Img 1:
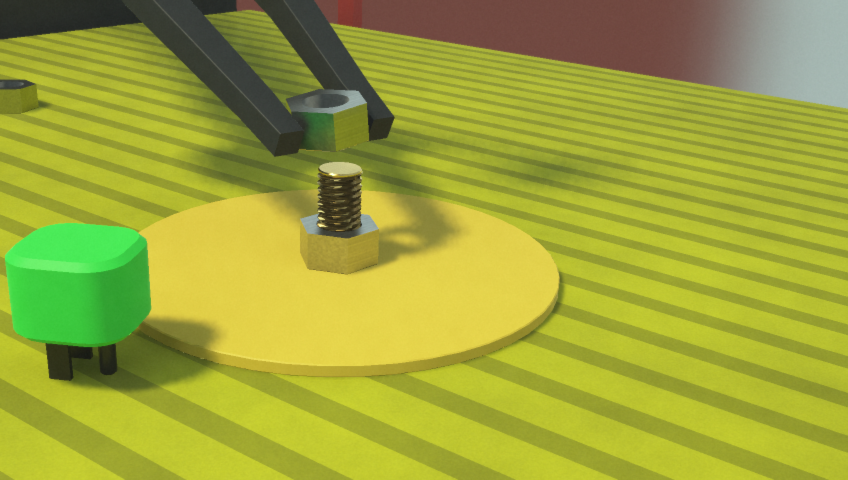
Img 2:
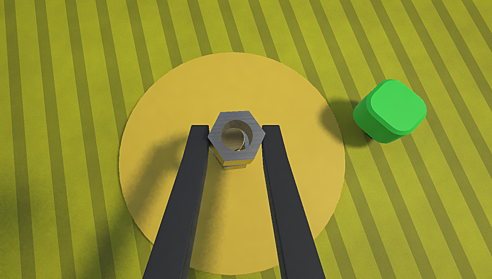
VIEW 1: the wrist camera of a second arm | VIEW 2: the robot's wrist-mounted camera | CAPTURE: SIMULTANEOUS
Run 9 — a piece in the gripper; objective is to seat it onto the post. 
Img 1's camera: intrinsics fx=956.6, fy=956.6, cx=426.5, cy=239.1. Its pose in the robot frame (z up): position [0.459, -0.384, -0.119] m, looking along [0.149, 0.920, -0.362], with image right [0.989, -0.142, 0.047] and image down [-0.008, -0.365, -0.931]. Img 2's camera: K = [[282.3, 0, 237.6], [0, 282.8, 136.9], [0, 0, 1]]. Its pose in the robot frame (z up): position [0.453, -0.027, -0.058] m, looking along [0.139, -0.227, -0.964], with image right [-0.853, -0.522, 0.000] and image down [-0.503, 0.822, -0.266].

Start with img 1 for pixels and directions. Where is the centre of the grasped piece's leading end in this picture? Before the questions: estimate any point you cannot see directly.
[328, 138]
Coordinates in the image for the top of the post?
[340, 167]
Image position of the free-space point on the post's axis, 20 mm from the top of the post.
[340, 111]
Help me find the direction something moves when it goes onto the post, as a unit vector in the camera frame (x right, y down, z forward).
[-0.05, 0.93, 0.36]
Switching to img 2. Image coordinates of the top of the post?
[231, 138]
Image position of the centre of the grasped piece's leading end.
[234, 142]
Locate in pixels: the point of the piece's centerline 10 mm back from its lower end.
[236, 137]
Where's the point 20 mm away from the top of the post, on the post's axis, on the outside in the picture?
[230, 128]
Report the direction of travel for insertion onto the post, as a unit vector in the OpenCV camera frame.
[0.00, 0.27, 0.96]
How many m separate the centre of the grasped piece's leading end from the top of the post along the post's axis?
0.0098 m
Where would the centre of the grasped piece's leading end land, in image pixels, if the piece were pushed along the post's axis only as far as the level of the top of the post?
[234, 146]
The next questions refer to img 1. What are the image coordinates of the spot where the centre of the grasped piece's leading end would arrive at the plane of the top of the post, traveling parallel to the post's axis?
[328, 165]
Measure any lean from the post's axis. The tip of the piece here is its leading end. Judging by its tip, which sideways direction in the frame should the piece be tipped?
Left
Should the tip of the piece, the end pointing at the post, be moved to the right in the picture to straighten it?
No
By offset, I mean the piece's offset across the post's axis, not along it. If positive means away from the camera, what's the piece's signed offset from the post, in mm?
+2.9 mm
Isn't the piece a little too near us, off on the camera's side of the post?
No
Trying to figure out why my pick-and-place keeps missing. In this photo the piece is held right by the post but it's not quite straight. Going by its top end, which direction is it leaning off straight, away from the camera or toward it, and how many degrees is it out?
Toward the camera, 4°
